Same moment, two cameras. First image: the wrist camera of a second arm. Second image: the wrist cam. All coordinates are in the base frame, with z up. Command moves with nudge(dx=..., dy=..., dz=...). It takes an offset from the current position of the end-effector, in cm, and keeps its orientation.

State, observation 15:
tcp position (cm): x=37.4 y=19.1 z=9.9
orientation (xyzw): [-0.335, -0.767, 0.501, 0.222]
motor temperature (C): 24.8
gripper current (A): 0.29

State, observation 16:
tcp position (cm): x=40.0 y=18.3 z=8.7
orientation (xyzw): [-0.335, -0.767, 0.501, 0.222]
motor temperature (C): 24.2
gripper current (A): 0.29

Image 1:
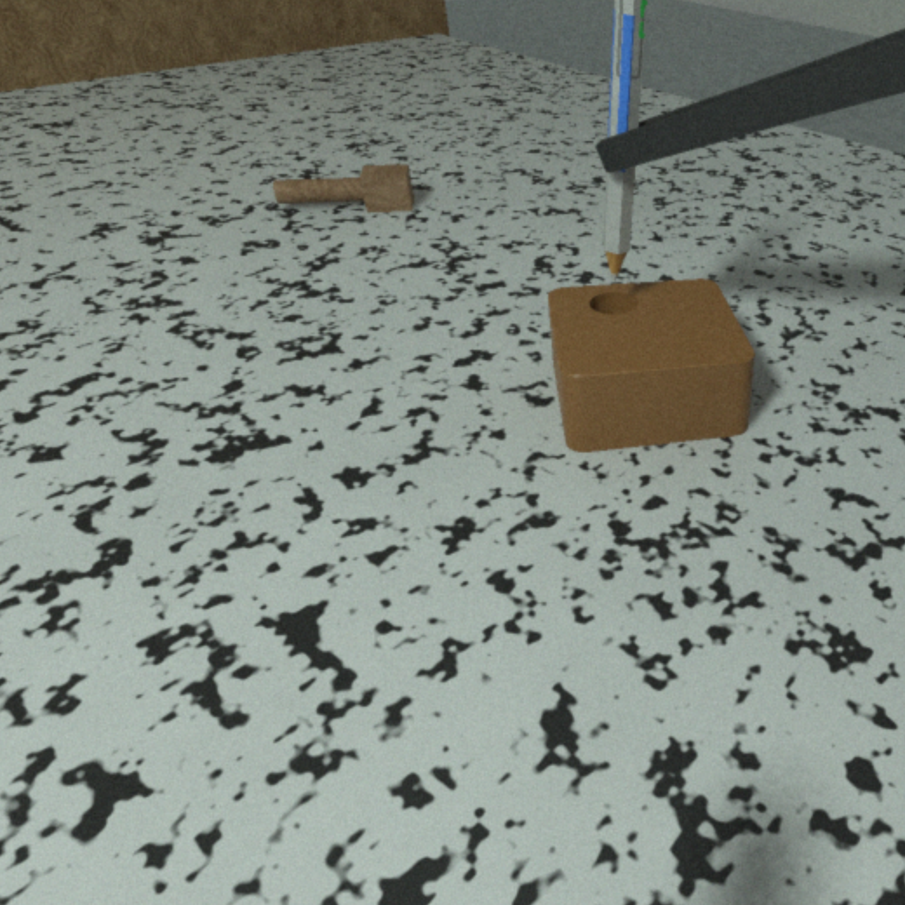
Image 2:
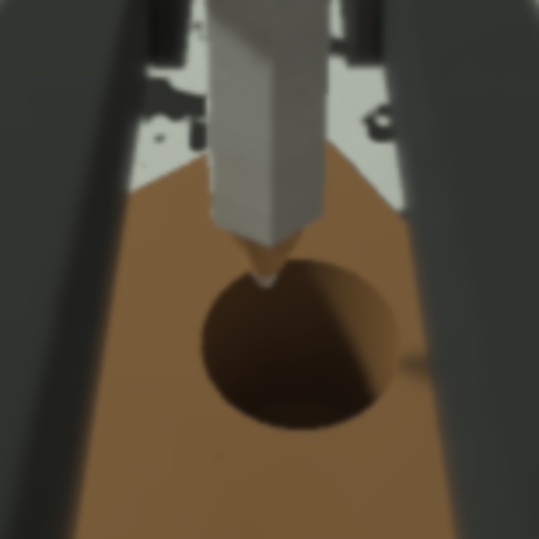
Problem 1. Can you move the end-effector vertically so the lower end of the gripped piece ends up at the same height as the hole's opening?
nudge(dx=0.0, dy=0.0, dz=-1.1)

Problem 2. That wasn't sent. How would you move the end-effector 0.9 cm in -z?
nudge(dx=0.0, dy=0.0, dz=-0.9)
